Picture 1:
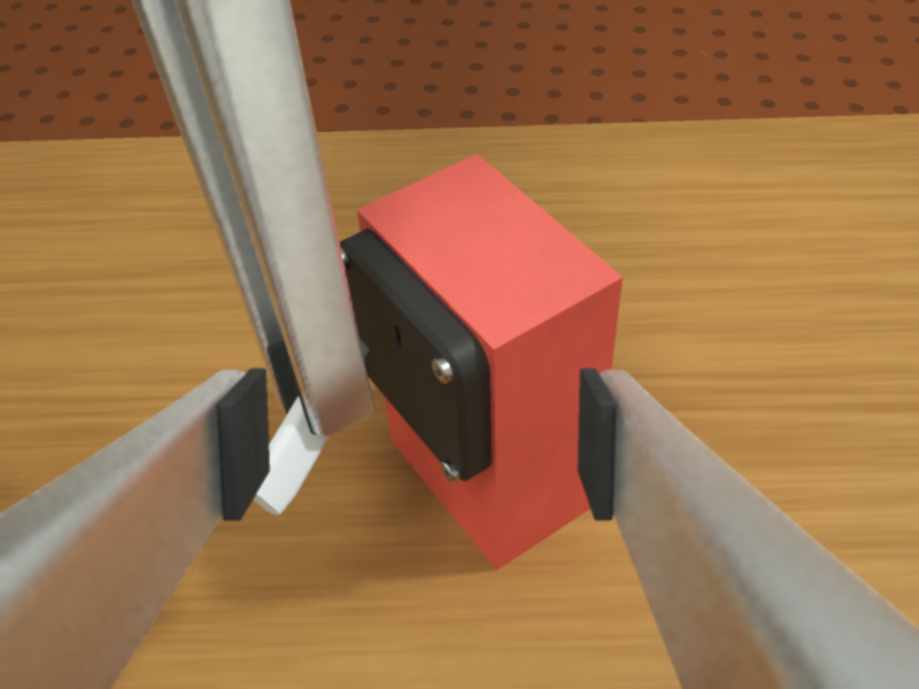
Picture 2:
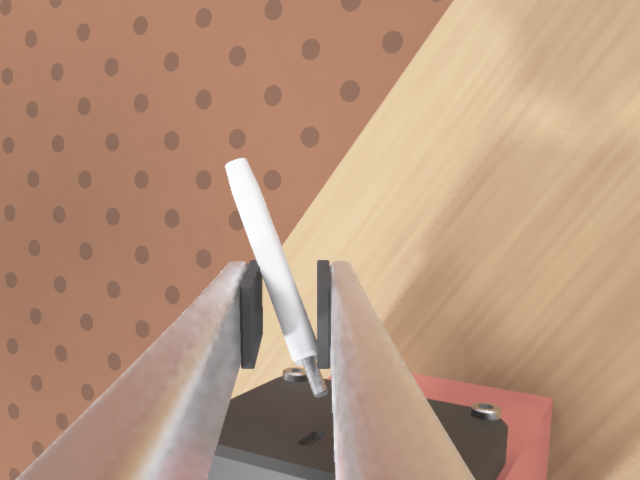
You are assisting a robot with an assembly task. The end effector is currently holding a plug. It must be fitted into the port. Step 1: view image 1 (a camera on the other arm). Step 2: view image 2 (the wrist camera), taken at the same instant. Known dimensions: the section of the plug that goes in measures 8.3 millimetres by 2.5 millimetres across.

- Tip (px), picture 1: [358, 340]
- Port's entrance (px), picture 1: [398, 337]
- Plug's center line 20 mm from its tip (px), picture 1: [321, 404]
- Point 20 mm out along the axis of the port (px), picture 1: [330, 373]
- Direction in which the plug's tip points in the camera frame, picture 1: [0.40, -0.77, 0.50]
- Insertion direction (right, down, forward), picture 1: [0.82, -0.45, 0.36]
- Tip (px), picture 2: [321, 394]
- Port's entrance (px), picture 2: [311, 438]
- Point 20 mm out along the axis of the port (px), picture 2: [317, 336]
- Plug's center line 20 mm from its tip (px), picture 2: [285, 296]
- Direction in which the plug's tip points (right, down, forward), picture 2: [0.35, 0.90, -0.26]
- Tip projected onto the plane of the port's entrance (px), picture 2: [318, 446]
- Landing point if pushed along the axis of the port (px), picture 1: [391, 323]
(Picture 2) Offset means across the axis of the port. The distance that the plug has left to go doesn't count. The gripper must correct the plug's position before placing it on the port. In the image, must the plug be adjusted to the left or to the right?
To the left
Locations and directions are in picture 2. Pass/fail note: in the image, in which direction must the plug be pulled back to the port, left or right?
Left
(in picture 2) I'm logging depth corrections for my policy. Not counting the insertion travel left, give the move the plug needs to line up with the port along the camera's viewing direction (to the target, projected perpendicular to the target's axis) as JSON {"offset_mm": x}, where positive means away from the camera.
{"offset_mm": 4}
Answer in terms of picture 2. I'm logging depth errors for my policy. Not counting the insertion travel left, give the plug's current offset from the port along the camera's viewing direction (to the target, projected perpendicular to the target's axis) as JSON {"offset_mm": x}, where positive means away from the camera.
{"offset_mm": -4}
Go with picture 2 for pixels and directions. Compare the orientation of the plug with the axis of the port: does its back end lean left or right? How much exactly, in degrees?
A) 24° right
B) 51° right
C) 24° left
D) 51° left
C
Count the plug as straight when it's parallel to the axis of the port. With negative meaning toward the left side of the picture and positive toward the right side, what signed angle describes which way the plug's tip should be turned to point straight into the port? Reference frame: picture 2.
-24°
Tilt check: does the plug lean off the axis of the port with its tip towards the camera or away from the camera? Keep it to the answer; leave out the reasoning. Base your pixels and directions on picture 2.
Towards
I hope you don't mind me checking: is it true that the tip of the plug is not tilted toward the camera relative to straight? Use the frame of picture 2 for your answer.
No
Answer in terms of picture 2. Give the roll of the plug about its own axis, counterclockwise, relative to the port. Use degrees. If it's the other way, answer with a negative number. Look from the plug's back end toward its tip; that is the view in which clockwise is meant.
27
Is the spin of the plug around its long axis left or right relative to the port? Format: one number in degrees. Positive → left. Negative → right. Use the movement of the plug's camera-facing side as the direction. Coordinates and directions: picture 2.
-27
